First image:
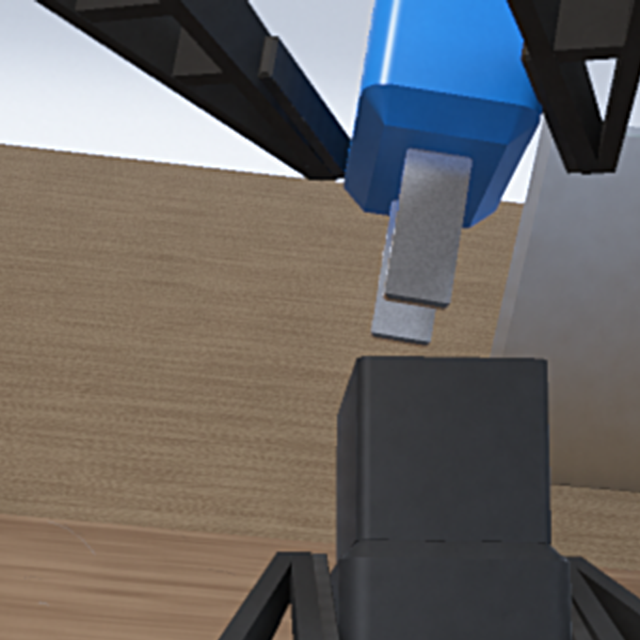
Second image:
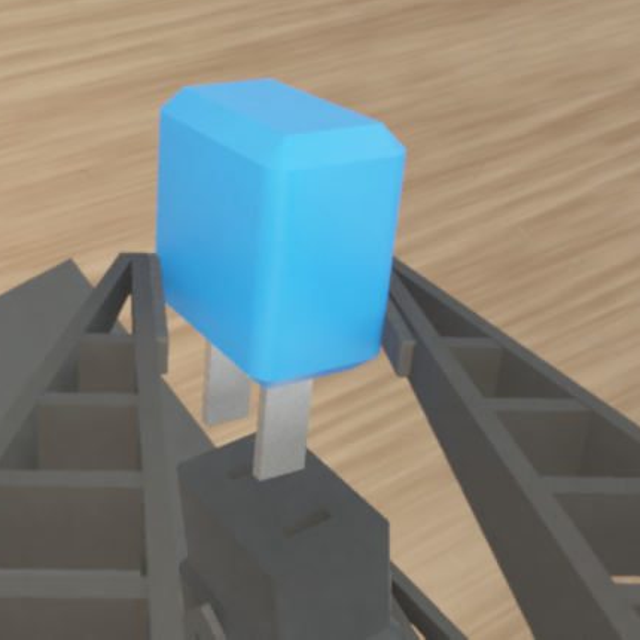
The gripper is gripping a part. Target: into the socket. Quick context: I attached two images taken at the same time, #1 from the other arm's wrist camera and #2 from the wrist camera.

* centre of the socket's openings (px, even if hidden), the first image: [432, 391]
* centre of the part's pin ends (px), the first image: [407, 324]
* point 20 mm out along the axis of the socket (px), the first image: [431, 197]
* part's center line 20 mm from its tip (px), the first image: [436, 138]
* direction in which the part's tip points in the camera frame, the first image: [-0.17, 0.97, -0.15]
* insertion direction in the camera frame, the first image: [-0.02, 0.99, -0.16]
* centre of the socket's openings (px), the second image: [276, 493]
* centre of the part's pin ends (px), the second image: [250, 446]
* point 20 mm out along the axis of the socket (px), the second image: [267, 363]
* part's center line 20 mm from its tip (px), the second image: [261, 303]
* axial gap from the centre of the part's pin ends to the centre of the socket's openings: 7.4 mm
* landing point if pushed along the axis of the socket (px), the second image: [254, 492]
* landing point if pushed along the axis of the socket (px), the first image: [407, 396]

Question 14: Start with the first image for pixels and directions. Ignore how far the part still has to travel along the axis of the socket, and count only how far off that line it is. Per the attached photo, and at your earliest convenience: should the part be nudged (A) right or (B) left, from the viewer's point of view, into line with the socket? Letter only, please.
A

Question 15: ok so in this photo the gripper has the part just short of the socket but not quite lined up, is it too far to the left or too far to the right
too far to the left

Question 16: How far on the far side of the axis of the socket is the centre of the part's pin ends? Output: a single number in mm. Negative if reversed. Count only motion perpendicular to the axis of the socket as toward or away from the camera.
1.6

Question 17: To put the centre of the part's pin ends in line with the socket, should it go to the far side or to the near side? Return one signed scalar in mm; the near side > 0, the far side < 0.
1.6

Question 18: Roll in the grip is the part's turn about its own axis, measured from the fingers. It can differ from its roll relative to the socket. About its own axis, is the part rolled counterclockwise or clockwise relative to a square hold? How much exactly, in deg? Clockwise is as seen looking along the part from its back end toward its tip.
24° counterclockwise

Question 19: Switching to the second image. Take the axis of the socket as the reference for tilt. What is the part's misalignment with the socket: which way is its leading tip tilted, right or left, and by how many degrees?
Left, 8 degrees

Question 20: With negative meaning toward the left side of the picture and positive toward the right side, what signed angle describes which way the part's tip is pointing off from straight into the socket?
-8°
